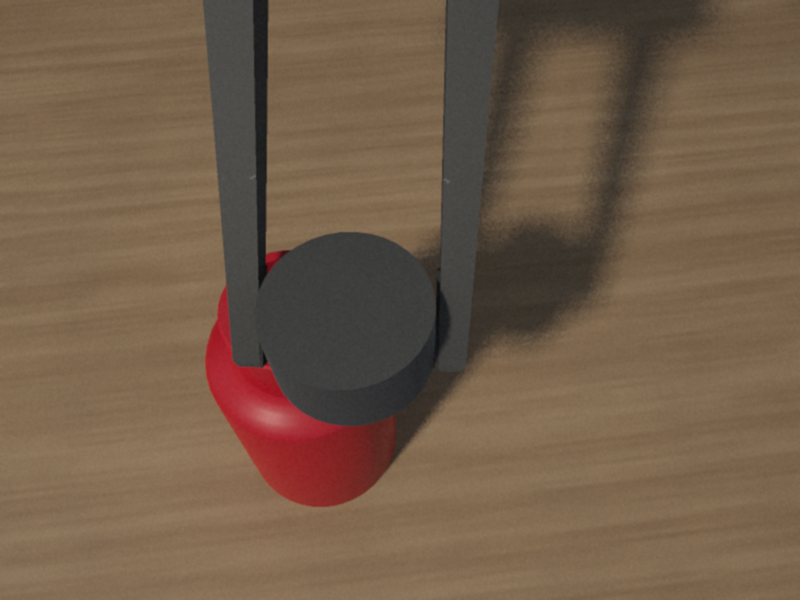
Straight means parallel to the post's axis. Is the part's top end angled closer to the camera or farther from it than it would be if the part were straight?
It's angled farther from the camera.

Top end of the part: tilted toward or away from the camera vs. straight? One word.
away

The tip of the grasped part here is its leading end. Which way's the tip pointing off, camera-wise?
Toward the camera.

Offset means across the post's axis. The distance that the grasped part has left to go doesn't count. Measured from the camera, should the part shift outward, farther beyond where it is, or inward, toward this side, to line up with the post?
Outward

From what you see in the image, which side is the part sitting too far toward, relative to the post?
The right
